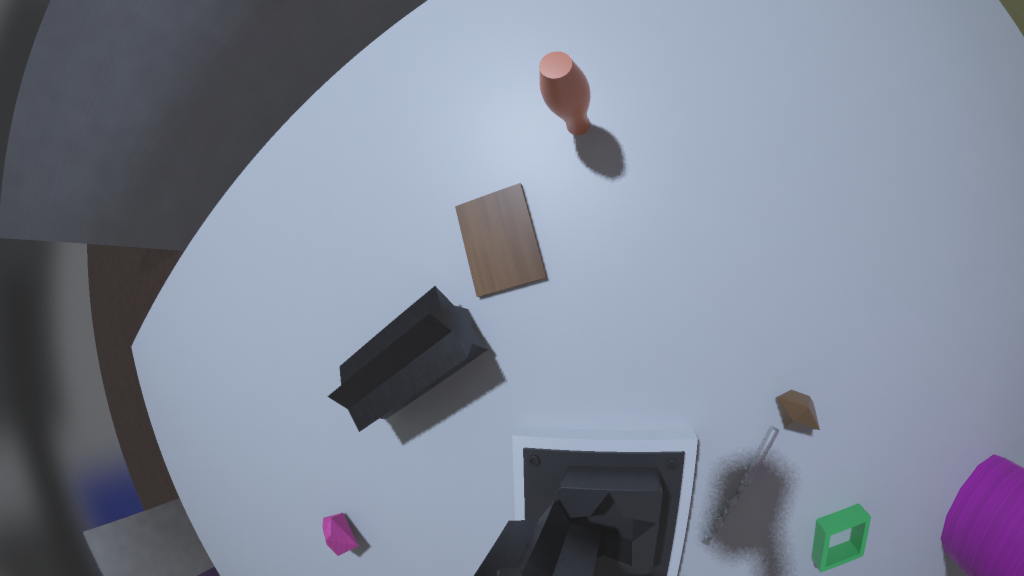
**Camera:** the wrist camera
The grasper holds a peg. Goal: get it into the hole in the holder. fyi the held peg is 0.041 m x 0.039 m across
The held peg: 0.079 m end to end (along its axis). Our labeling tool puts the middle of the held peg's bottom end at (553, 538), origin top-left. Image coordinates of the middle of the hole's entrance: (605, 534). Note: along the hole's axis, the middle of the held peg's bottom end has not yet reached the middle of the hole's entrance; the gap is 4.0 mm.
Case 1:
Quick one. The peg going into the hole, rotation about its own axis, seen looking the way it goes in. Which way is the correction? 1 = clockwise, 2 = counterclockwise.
2
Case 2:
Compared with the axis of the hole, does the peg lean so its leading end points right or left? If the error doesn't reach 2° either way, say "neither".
neither
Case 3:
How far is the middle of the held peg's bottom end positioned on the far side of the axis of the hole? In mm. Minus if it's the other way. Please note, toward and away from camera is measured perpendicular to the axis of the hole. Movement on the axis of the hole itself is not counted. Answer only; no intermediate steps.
5.4
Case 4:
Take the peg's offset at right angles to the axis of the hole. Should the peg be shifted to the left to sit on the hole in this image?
No
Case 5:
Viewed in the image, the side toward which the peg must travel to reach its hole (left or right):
Right
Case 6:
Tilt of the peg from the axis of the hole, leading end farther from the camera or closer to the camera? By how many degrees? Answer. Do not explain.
0°
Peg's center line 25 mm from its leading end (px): (539, 573)
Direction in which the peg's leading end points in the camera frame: [0.31, 0.00, 0.95]
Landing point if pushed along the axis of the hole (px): (555, 533)
